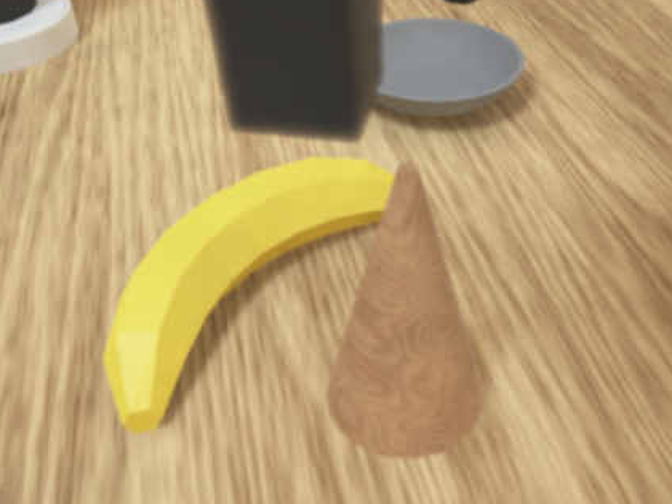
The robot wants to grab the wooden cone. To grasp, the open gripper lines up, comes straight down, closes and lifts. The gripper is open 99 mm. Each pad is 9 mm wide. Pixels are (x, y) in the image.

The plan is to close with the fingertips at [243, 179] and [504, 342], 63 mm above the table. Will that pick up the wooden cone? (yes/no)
no
